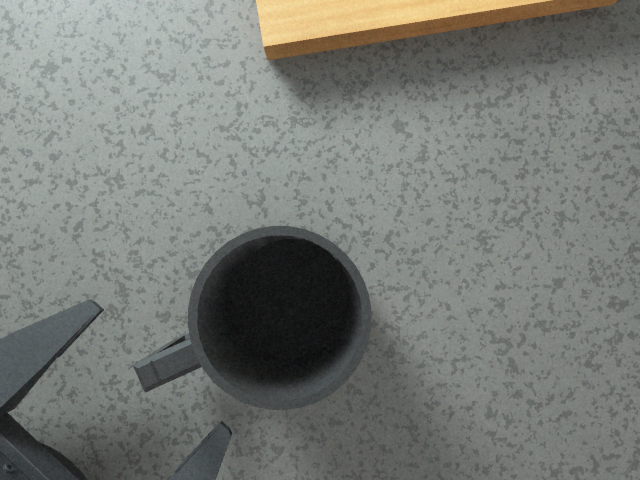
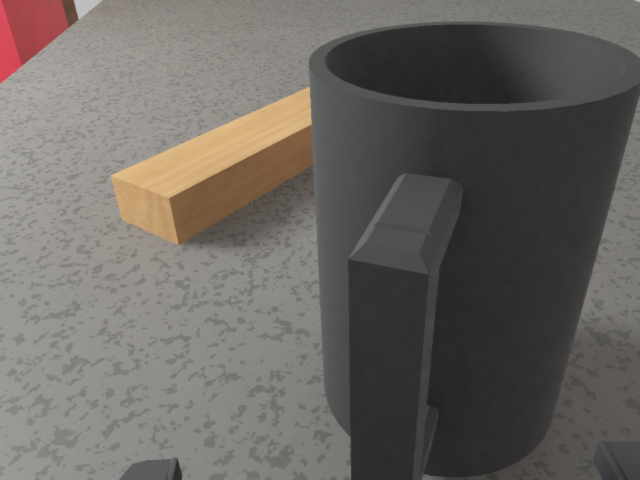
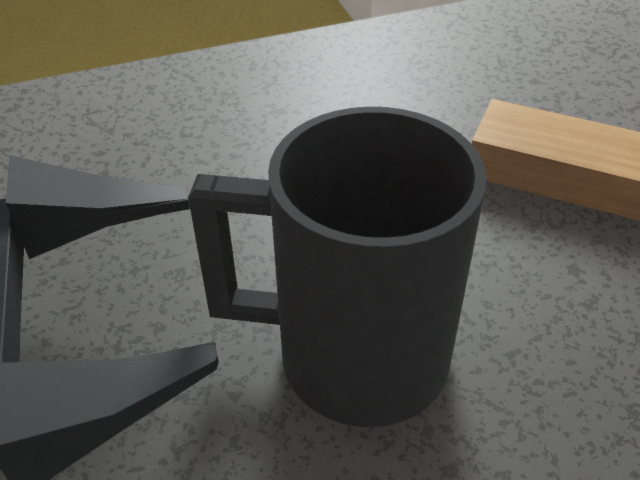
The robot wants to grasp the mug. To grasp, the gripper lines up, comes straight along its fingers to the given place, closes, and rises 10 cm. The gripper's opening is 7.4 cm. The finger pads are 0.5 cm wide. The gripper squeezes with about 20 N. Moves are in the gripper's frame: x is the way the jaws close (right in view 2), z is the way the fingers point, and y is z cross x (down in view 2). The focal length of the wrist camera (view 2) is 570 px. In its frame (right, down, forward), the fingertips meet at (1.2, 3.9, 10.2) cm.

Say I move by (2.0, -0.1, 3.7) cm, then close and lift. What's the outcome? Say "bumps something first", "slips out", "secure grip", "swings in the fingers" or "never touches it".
secure grip
